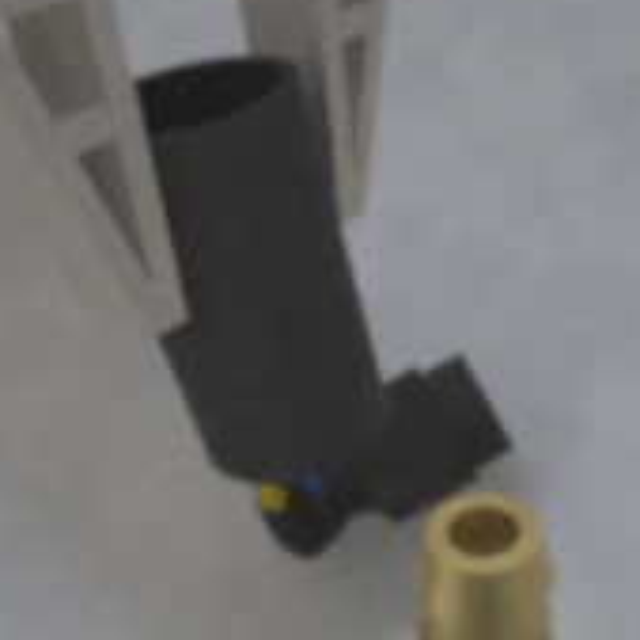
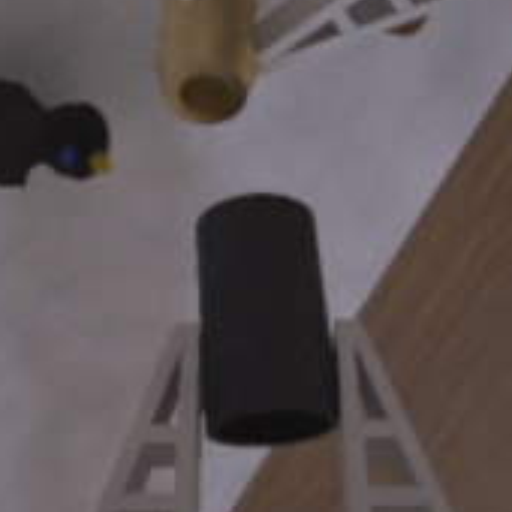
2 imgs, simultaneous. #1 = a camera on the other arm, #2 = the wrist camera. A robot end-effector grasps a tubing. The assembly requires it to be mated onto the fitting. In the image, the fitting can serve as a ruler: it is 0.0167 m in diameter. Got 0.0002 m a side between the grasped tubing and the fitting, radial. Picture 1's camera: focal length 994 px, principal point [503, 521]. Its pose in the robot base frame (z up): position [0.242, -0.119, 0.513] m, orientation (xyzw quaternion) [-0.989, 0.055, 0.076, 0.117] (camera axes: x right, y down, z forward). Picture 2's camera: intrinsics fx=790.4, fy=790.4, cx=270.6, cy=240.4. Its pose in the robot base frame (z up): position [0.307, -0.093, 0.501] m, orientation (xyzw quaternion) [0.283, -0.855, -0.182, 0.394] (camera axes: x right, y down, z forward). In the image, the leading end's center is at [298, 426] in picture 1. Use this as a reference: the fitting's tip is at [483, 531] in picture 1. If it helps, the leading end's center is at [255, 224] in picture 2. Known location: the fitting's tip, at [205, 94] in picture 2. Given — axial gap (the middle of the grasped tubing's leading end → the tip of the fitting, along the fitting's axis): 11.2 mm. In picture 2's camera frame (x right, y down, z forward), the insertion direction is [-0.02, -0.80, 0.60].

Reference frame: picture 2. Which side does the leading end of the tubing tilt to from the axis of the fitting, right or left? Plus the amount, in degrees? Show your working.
Leading end at [255, 224]
30 mm back along its center line: [270, 397]
If it were straight, that would be at [257, 387]
The difference has a component of 14.3 px right
At about 6.82 px/mm, that's 14.3 / 6.82 = 2.1 mm
Its tail end leans asin(2.1 / 30) = 4° that way, so its leading end points left
Final answer: 4° left
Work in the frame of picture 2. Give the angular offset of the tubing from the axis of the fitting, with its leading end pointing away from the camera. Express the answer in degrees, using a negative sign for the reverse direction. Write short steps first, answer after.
Leading end at [255, 224]
30 mm back along its center line: [270, 397]
If it were straight, that would be at [257, 387]
The difference has a component of 12.0 px away from the camera
At about 3.1 px/mm, that's 12.0 / 3.1 = 3.9 mm
Its tail end leans asin(3.9 / 30) = 7° that way, so its leading end points towards the camera
Final answer: -7
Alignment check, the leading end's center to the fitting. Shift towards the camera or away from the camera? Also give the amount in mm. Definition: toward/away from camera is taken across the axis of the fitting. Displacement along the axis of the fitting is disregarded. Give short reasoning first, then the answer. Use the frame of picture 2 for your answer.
Picture 2: leading end at [255, 224], fitting at [205, 94]
Picture 1: leading end at [298, 426], fitting at [483, 531]
Let g be the gap along the axis, d the offset away from picture 2's camera, and s the offset to the right in picture 2
s ≈ 8.2 mm
In picture 2 it looks 20.9 mm out along the axis: 0.67 g + 0.74 d - 0.04 s = 20.9
In picture 1 it looks -19.7 mm across the axis (right is positive): -0.79 d - 0.62 s = -19.7
Solving: g = 11.2 mm, d = 18.5 mm
Final answer: 18.5 mm towards
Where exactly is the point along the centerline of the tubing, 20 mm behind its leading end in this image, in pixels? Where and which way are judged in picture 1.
[239, 255]
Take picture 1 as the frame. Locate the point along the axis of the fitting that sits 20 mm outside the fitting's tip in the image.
[481, 382]
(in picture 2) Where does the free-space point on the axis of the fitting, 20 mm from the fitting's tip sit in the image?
[201, 191]
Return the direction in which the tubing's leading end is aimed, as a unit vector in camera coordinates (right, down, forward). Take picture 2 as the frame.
[-0.09, -0.87, 0.49]
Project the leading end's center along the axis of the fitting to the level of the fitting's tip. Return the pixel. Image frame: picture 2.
[254, 174]
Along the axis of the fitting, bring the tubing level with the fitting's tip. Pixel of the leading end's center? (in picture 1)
[312, 504]
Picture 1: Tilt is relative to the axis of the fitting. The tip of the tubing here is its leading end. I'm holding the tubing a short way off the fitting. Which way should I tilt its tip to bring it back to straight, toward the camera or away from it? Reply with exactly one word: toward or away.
away
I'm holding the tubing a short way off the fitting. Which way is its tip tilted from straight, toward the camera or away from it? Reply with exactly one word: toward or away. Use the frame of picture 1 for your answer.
toward
